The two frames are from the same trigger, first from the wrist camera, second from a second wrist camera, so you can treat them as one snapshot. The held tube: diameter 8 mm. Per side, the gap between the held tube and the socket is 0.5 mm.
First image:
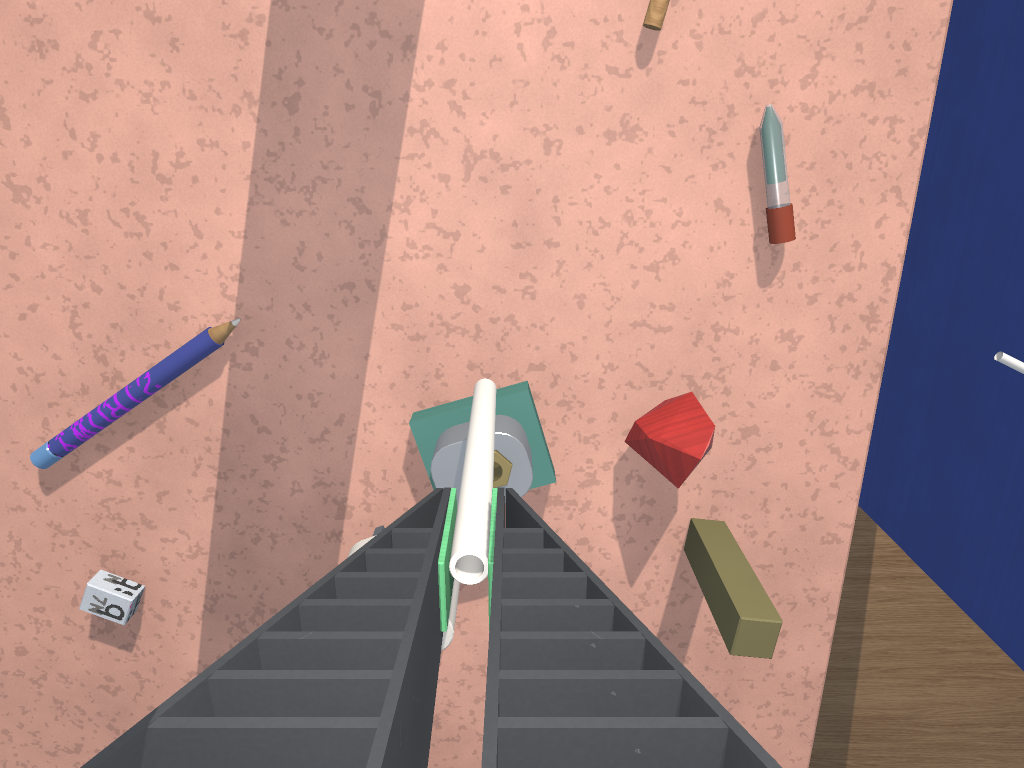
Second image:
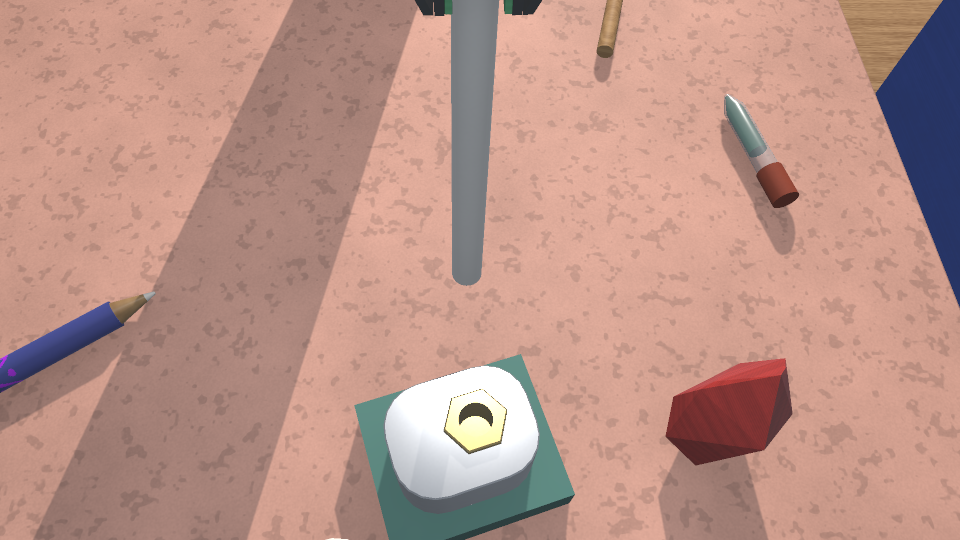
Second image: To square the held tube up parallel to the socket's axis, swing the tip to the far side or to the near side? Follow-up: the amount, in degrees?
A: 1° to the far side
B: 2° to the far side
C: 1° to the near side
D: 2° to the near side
B
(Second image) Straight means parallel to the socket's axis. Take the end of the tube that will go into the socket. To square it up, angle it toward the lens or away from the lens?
Away from the lens
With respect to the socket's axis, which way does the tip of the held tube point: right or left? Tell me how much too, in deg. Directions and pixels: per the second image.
left, 1°
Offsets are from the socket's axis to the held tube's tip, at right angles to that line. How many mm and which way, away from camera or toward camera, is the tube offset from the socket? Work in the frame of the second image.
37.6 mm away from the camera.
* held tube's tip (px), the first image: [485, 389]
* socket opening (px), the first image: [491, 471]
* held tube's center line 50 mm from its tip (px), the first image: [480, 441]
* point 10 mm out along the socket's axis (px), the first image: [490, 483]
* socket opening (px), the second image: [475, 419]
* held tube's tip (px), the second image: [466, 272]
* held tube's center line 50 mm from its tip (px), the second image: [470, 154]
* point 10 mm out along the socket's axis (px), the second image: [476, 407]
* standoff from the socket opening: 10.2 mm
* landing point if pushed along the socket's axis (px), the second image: [466, 289]
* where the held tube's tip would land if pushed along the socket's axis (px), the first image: [486, 380]
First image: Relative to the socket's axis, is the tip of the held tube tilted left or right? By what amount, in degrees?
left, 1°
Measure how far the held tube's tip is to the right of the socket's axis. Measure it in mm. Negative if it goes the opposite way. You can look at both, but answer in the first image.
-4.8
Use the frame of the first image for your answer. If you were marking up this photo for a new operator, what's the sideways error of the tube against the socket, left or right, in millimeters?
Left, 4.8 mm
